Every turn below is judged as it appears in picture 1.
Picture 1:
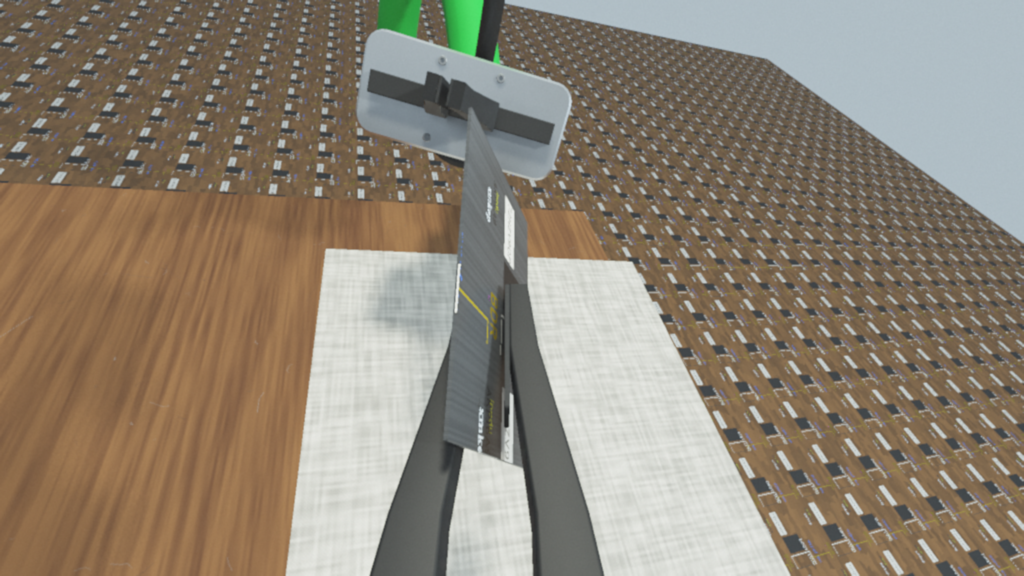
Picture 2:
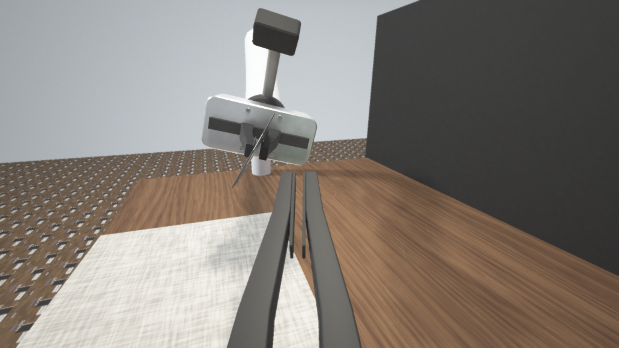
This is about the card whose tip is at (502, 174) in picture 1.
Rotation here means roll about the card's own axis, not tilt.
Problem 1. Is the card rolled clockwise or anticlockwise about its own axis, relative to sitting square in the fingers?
anticlockwise
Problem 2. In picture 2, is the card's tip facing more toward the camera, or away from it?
toward
